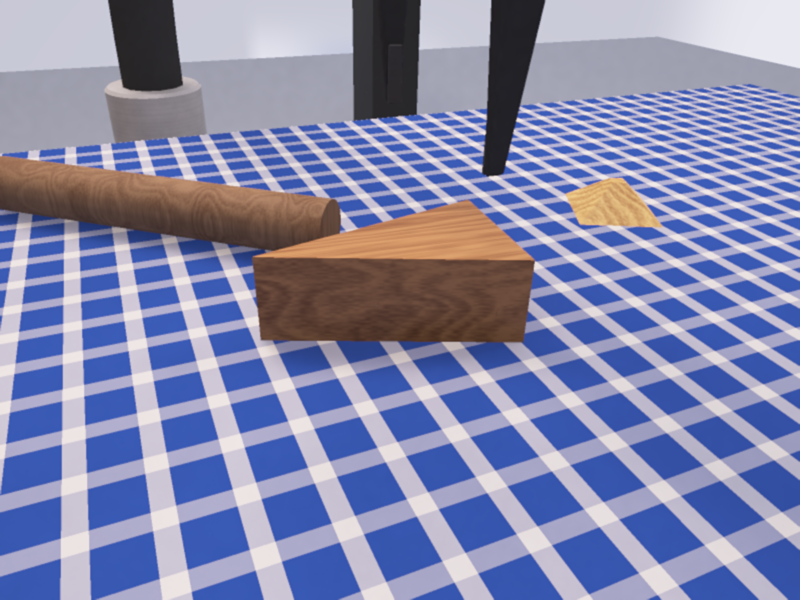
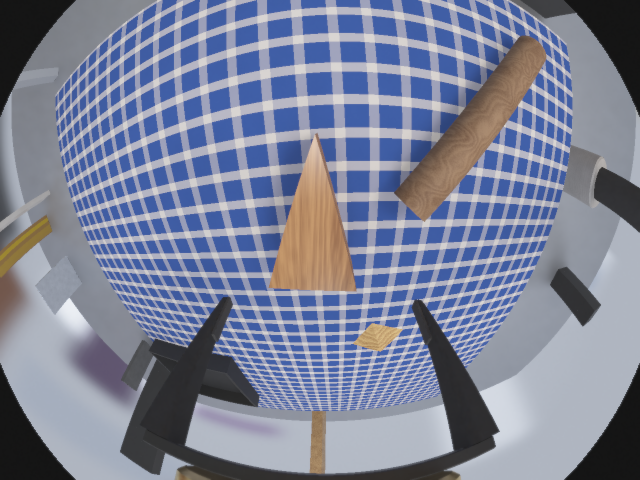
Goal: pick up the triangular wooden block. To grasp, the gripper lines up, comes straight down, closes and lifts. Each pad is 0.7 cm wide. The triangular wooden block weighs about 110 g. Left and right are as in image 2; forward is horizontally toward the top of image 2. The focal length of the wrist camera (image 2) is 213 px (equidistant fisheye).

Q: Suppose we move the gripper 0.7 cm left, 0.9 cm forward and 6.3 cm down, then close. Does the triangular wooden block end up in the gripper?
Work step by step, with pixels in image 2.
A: Open fingertips: (248, 234) and (381, 235)
Their height above the table: 2.4 cm
Way in: clear.
The fingers overlap it by 1.8 cm from their tips.
Width at the pads: 4.7 cm
Once gripped, the pads press on it about 15° from head-on.
Weight: about 110 g
Center of mass: (314, 235), 0.2 cm horizontally from the middle of where it's gripped
The pads can hold that.
Answer: Yes.

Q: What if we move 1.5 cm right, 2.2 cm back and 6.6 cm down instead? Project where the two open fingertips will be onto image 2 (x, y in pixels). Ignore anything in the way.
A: (279, 264) and (398, 265)

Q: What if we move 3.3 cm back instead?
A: (245, 333) and (398, 335)

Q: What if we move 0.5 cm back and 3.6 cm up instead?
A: (214, 357) and (428, 361)

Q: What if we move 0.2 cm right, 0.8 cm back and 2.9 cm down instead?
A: (250, 278) and (400, 280)
